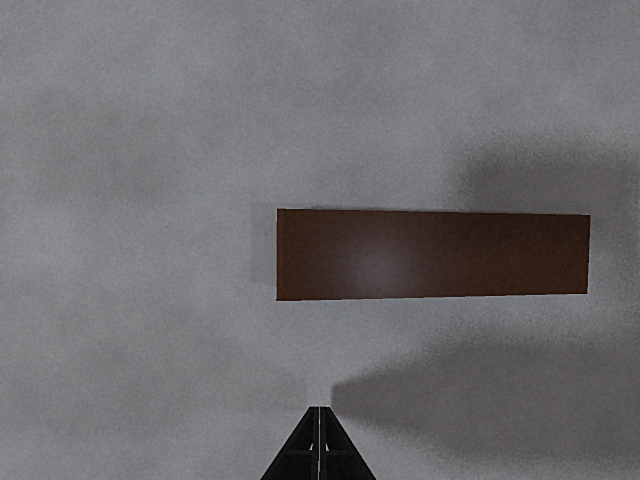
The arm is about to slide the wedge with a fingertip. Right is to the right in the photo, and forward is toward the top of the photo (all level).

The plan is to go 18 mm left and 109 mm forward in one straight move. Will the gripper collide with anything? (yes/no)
yes
